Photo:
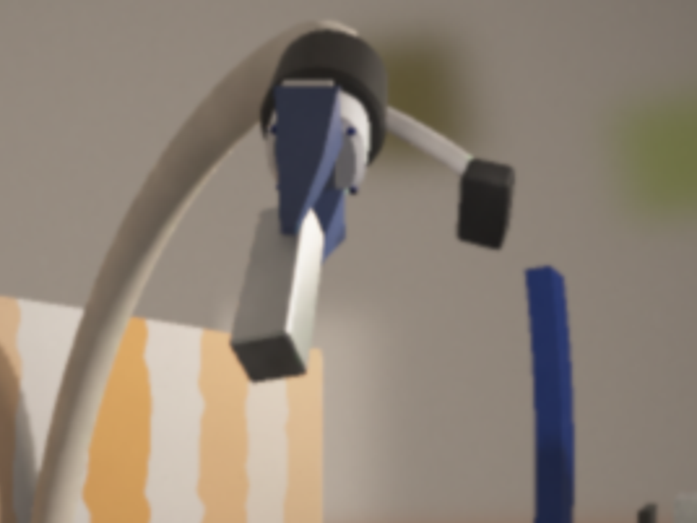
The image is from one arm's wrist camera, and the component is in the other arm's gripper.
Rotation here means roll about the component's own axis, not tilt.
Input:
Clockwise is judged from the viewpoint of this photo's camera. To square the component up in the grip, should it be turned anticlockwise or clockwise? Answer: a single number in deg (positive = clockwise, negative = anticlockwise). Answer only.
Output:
17

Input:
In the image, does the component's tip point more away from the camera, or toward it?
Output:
toward
